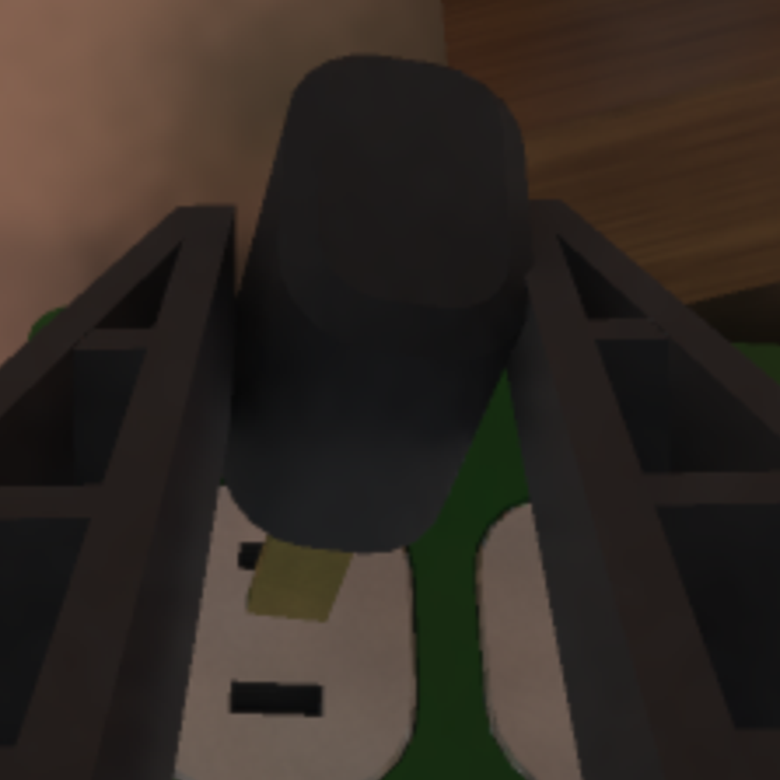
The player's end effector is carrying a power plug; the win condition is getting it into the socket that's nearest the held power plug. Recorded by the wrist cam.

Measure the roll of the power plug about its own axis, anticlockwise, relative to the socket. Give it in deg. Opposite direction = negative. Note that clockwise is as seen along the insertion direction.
0
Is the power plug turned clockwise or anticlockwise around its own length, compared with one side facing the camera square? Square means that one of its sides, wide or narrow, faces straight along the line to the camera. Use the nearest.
Anticlockwise
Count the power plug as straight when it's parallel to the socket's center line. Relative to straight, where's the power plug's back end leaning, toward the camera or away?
It's leaning toward the camera.
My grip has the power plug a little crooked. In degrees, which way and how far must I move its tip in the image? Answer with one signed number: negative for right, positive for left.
-7°
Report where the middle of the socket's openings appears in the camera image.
(279, 625)
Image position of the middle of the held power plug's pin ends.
(290, 528)
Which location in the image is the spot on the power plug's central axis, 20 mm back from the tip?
(338, 392)
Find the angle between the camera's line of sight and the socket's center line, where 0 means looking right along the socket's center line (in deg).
36
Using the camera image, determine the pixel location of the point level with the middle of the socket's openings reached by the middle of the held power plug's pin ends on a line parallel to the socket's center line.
(279, 625)
